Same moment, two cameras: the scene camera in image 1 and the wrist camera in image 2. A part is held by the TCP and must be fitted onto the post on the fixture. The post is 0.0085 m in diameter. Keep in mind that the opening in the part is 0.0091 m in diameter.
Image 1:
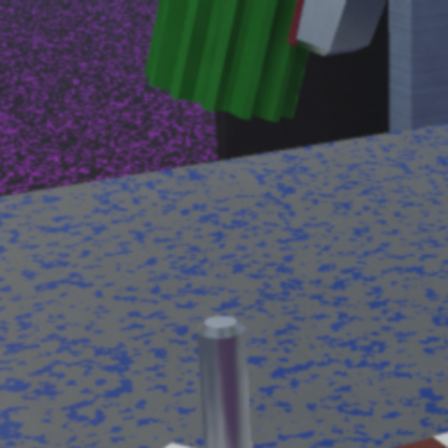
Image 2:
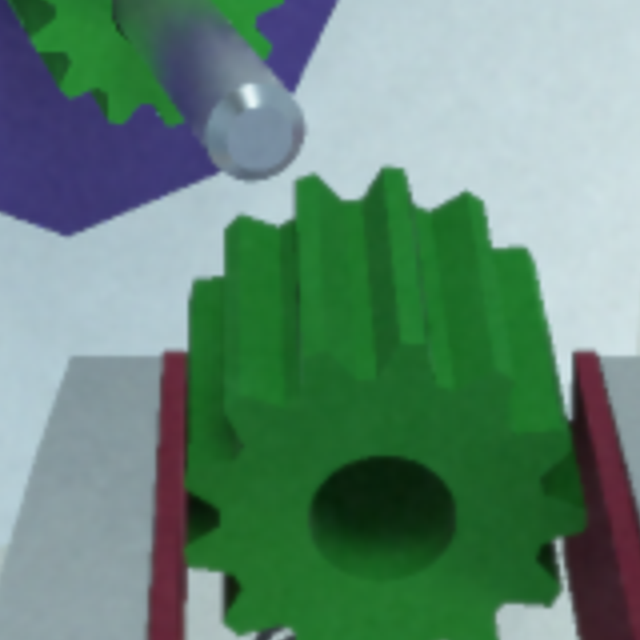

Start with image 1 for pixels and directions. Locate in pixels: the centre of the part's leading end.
(220, 94)
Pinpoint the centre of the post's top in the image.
(220, 321)
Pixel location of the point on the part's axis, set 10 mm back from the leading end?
(233, 35)
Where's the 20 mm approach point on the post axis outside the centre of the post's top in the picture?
(214, 213)
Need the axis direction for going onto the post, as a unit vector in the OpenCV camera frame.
[-0.04, 0.90, 0.44]
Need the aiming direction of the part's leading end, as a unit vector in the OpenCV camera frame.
[-0.29, 0.88, 0.38]
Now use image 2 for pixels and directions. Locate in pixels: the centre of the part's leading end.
(366, 327)
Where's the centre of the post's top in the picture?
(260, 138)
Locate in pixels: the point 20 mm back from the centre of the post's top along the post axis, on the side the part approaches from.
(322, 220)
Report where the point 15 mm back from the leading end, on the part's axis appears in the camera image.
(376, 444)
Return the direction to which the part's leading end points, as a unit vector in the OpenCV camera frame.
[0.00, -0.40, 0.91]
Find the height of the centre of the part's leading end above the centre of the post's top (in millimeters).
41 mm
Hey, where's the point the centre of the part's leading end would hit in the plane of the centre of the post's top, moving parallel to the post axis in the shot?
(231, 141)
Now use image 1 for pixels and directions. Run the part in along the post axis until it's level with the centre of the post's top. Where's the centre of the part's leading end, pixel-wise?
(233, 323)
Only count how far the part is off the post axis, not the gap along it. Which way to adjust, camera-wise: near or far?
Far.
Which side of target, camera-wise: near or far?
Near.
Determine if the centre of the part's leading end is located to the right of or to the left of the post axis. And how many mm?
Right, 2 mm
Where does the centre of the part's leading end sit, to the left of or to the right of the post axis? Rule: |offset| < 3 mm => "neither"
neither
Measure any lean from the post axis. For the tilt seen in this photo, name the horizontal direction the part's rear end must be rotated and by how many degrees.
Left, 15°
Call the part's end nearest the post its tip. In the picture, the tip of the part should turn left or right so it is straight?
right
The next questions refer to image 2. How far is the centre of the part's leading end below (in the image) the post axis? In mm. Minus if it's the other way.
0
